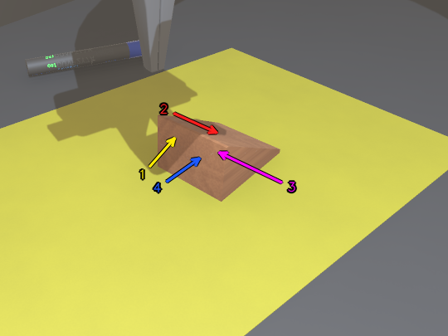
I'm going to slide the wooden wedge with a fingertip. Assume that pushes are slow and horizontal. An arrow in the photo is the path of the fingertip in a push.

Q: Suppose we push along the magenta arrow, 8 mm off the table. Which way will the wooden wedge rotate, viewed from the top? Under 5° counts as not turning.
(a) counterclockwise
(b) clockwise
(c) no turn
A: a
